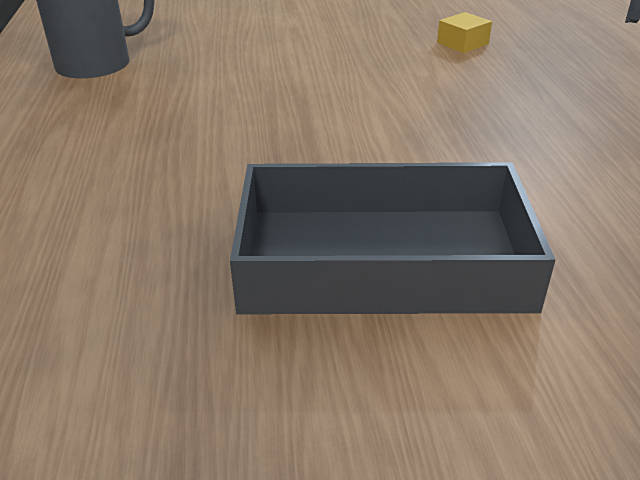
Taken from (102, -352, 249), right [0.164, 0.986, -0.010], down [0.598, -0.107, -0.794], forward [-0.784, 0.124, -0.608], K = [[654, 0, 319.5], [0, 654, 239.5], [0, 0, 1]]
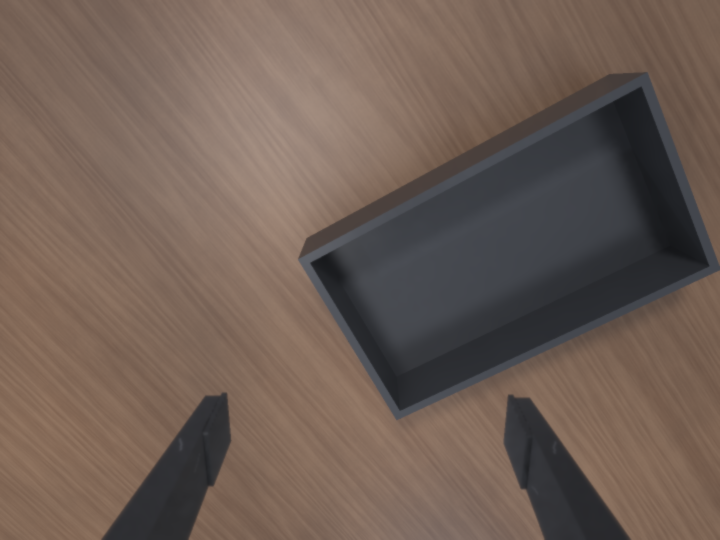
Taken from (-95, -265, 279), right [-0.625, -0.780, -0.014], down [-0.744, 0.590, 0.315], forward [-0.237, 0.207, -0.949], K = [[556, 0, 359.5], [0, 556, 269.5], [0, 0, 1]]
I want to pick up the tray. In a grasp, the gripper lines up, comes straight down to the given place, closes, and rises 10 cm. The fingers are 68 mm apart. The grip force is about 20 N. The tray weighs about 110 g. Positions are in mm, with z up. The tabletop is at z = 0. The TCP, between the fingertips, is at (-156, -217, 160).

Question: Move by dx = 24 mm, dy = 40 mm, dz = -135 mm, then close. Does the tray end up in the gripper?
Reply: Yes.

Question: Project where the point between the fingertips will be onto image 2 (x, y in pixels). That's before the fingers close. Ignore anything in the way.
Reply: (270, 269)

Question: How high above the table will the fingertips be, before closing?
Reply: 26 mm
